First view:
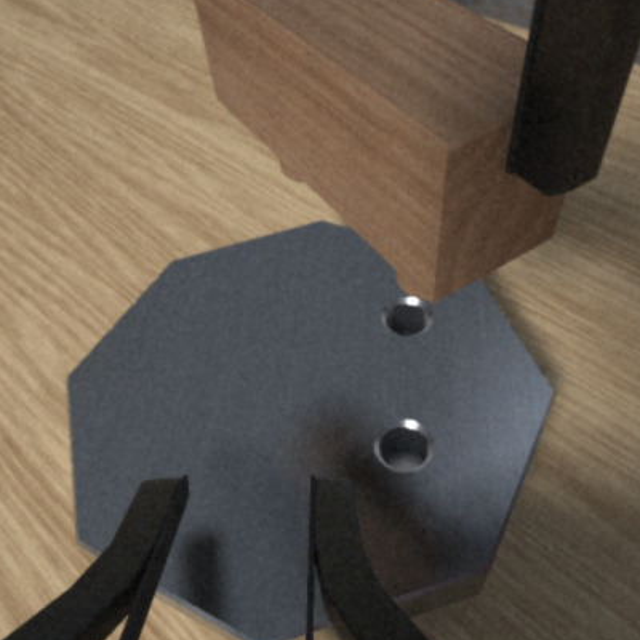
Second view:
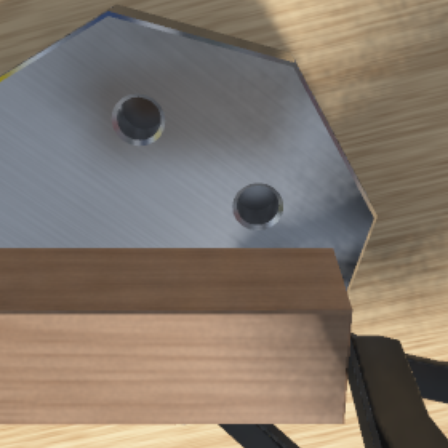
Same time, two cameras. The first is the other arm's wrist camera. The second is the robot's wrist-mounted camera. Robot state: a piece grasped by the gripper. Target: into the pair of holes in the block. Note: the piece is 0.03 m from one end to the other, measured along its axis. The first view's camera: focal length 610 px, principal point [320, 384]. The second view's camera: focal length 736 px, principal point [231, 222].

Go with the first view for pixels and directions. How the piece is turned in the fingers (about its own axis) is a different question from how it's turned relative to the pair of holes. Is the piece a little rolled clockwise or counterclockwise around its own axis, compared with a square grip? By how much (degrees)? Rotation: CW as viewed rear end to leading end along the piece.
0 deg
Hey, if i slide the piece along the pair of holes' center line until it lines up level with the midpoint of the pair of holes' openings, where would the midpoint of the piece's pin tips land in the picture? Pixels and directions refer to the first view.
[368, 373]
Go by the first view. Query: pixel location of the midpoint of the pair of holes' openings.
[405, 376]
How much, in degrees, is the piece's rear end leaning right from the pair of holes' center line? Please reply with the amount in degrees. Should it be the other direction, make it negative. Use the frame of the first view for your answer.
0
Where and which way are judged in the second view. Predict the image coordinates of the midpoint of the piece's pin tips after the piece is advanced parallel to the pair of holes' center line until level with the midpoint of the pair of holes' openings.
[177, 189]
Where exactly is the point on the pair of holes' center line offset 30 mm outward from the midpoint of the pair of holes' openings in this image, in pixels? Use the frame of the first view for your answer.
[410, 269]
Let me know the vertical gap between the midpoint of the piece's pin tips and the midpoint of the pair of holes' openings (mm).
40.1 mm
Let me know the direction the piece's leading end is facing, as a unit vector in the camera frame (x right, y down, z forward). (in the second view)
[0.00, -0.38, 0.92]
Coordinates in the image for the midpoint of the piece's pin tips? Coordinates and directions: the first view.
[362, 218]
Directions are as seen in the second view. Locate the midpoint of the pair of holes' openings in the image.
[199, 164]
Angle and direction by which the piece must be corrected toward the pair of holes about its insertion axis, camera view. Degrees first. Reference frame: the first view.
38° clockwise
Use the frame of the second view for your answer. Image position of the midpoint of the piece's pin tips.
[161, 270]
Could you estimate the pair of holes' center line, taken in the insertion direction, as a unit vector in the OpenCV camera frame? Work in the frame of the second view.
[0.00, -0.39, 0.92]
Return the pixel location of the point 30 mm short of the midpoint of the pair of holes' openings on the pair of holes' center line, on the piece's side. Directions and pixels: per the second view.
[193, 217]
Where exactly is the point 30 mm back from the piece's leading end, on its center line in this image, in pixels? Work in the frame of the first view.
[355, 7]
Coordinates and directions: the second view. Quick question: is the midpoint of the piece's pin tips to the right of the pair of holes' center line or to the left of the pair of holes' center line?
left
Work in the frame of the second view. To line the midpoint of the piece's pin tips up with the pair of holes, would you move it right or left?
right
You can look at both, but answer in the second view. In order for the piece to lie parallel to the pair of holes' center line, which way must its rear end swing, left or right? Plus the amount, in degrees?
0 deg
